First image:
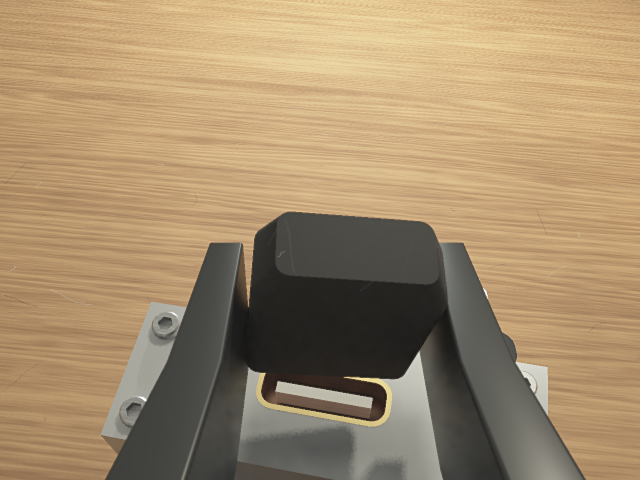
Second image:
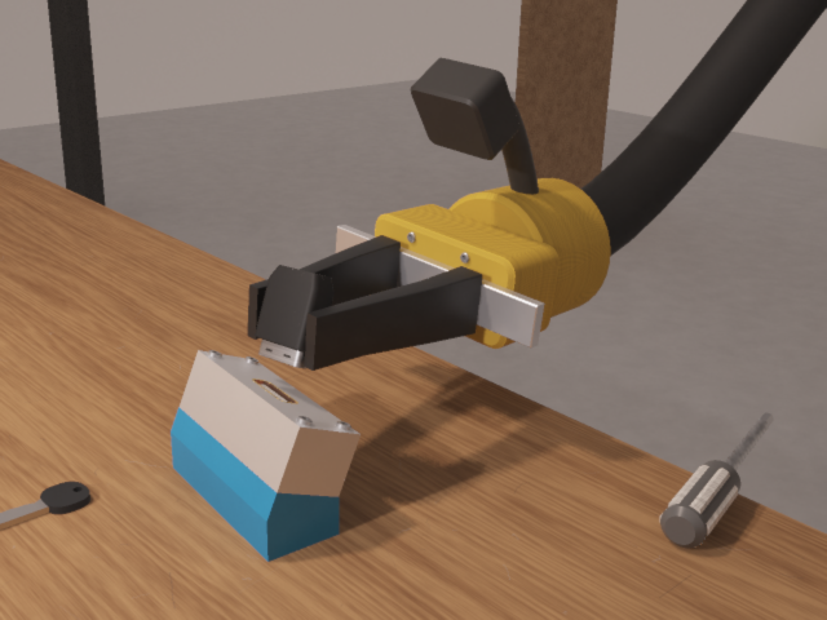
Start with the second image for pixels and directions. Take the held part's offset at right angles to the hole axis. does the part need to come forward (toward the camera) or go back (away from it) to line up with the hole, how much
back, 1.6 mm
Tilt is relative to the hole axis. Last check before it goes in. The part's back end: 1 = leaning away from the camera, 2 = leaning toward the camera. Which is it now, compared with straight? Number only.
1
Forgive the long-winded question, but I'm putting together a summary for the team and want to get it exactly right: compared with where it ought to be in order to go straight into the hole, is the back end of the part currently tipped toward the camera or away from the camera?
Away
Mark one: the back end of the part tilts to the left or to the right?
left
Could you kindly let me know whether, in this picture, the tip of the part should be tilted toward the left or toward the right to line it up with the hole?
The tip should be tilted toward the left.
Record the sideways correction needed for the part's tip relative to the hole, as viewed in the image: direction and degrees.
Left, 5°
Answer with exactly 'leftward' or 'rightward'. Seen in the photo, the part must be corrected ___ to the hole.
rightward
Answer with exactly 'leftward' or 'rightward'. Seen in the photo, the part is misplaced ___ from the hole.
leftward
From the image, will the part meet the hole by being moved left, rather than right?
No
